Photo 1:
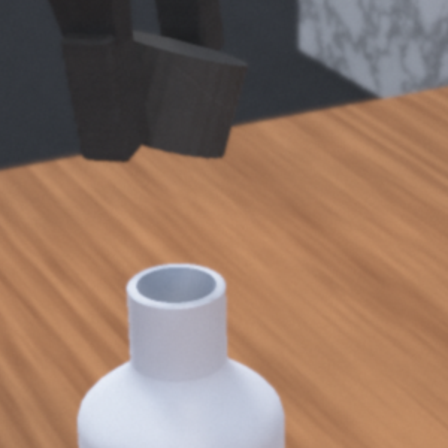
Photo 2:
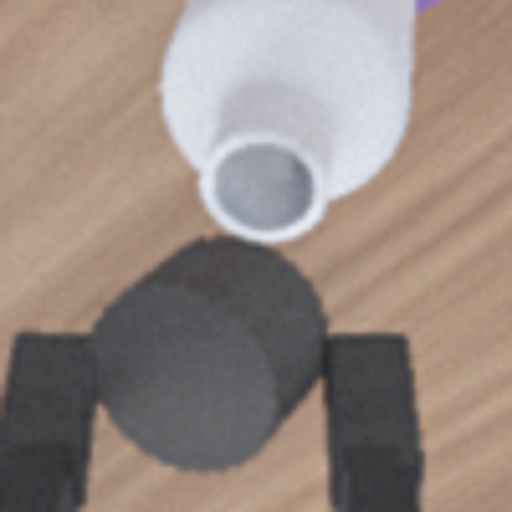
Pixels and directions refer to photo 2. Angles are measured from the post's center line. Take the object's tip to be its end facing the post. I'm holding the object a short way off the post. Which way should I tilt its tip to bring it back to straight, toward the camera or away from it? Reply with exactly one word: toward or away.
toward
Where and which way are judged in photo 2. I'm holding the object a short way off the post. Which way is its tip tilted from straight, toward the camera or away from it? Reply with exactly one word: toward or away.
away
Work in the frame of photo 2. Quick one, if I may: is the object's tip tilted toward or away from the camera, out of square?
Away
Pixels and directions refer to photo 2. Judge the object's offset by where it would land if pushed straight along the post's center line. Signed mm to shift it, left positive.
0.7 mm
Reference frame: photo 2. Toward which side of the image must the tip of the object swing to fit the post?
Left
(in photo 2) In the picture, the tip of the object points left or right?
right
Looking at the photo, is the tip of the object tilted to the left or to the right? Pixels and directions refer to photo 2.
To the right.
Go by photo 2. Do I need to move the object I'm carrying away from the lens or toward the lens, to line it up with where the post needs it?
I need to move it toward the lens.
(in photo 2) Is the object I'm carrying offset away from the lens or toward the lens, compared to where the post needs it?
It's offset away from the lens.
